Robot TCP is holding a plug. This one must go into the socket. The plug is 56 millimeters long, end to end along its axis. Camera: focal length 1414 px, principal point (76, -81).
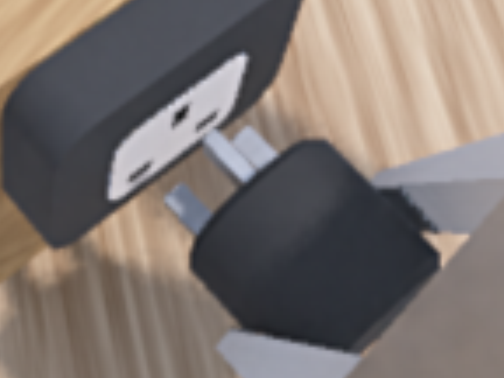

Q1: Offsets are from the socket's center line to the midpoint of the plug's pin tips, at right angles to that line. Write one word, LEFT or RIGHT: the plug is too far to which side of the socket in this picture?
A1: RIGHT
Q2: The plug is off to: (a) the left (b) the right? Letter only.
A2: b
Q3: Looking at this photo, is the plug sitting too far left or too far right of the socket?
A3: It's sitting too far right.
